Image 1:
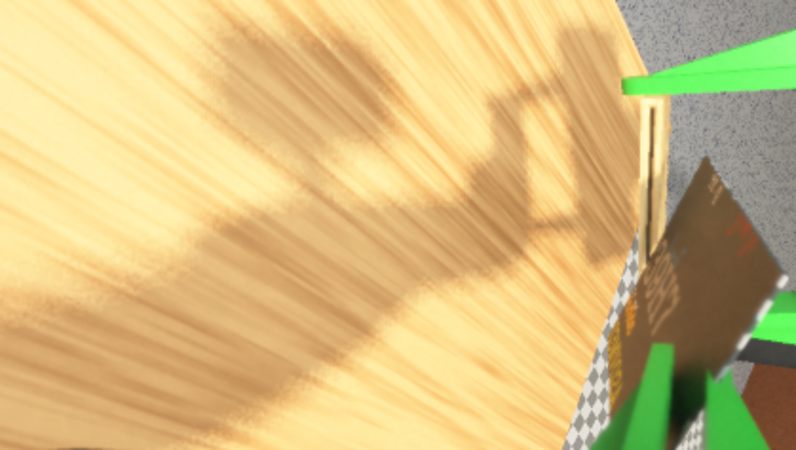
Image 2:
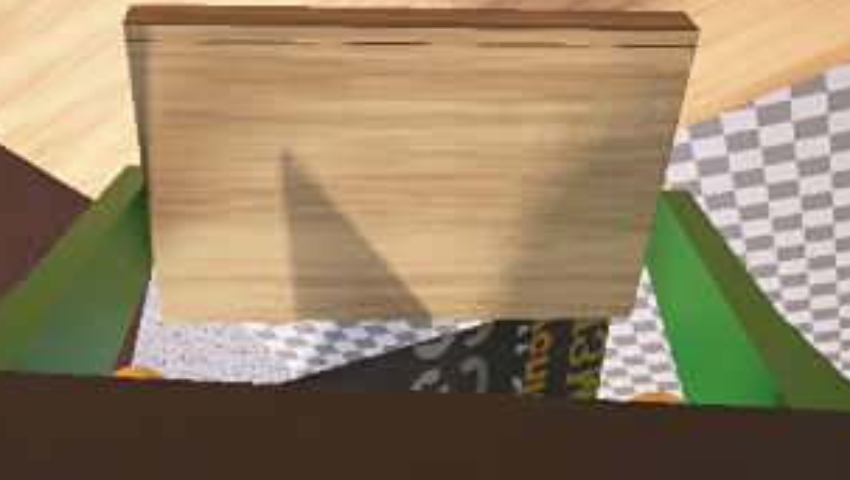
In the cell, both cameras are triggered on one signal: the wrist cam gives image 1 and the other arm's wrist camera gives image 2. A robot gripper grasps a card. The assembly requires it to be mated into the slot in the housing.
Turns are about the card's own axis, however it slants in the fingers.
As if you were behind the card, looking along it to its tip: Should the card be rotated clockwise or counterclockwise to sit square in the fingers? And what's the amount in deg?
Counterclockwise, 26 deg
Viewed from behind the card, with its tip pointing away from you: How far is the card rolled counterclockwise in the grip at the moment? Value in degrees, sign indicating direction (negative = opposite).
-26
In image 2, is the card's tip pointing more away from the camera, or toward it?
Toward
